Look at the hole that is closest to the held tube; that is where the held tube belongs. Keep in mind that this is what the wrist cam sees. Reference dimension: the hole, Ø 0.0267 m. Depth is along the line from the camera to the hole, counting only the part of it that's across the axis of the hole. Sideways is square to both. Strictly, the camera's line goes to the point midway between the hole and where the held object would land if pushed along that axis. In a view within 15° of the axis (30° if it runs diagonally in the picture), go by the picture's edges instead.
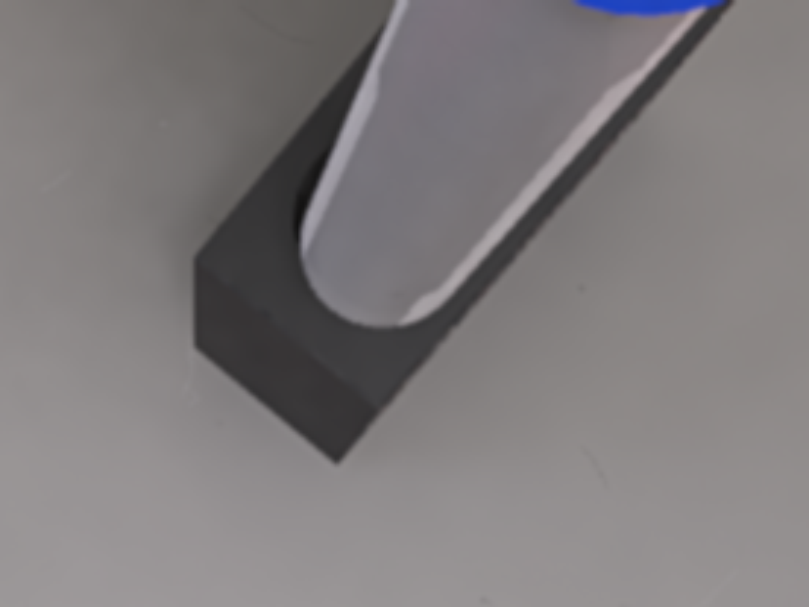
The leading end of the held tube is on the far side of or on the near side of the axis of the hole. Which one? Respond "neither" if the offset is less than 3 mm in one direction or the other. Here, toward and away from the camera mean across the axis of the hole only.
Near side
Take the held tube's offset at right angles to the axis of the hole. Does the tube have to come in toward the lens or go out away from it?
out
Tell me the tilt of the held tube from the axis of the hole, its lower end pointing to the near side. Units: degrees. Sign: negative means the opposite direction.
+3.1
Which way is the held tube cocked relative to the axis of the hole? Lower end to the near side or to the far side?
Near side
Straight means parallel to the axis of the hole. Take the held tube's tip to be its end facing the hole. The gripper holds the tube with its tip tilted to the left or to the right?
The tip is tilted to the left.
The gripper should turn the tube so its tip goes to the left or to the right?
So the tip goes to the right.
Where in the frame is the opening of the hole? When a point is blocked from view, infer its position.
(372, 211)
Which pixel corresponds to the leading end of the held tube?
(383, 246)
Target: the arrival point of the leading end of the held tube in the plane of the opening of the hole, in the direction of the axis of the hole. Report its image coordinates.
(367, 279)
